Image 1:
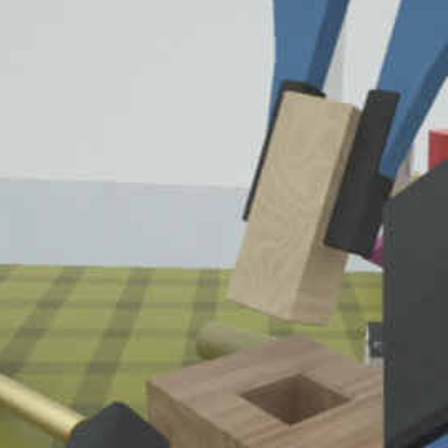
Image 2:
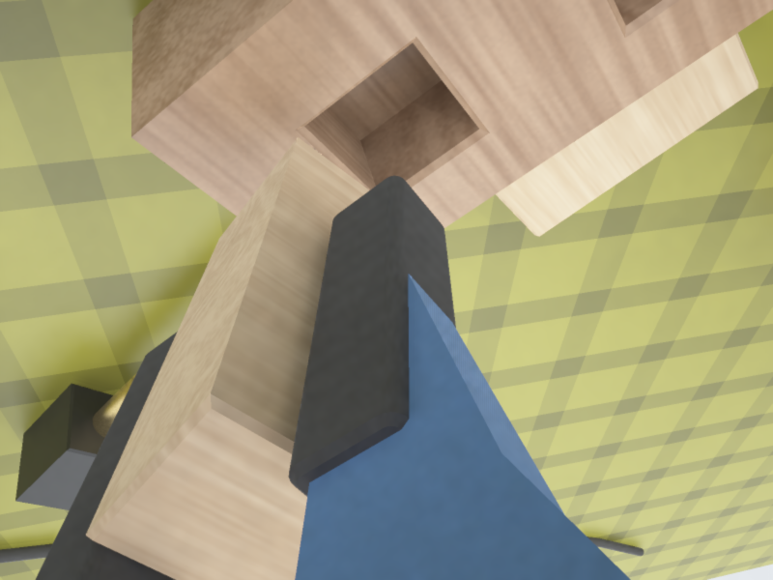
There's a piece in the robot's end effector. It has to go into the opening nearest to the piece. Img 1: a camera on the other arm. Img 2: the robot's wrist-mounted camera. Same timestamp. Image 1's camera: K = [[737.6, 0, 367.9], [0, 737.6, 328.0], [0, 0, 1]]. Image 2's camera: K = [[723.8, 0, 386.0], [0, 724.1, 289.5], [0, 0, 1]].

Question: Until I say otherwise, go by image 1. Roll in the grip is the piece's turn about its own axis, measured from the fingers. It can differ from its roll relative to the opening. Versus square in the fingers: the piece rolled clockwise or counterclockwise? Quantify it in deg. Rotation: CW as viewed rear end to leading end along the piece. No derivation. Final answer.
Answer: Counterclockwise, 13°
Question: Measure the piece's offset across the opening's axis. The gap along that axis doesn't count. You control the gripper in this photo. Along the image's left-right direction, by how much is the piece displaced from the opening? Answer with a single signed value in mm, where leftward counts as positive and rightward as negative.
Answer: +4.1 mm
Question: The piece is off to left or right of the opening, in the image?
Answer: Left
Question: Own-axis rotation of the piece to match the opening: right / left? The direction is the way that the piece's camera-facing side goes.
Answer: Left
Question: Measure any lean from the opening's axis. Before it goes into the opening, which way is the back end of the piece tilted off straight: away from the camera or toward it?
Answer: The back end is tilted 15° away from the camera.
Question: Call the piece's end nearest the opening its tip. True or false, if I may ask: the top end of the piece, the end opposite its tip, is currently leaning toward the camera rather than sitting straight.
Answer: False
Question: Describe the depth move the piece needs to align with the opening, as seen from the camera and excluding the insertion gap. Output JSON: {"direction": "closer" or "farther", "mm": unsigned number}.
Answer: {"direction": "closer", "mm": 12.5}
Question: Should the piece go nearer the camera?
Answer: Yes
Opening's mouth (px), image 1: (295, 394)
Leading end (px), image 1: (277, 314)
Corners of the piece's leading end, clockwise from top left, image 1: (228, 300), (268, 306), (324, 326), (287, 322)
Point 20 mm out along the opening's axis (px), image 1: (298, 301)
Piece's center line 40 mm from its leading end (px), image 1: (331, 129)
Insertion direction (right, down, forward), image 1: [-0.07, 0.93, 0.37]
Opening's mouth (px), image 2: (396, 131)
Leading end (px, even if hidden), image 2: (314, 227)
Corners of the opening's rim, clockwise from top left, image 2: (305, 130), (414, 46), (481, 132), (381, 202)
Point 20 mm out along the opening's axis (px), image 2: (438, 235)
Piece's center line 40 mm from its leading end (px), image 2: (259, 483)
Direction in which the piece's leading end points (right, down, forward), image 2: [0.01, -0.53, 0.85]
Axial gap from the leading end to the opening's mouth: 1.25 cm
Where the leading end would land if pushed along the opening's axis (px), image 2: (299, 163)
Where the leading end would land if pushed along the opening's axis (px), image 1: (276, 367)
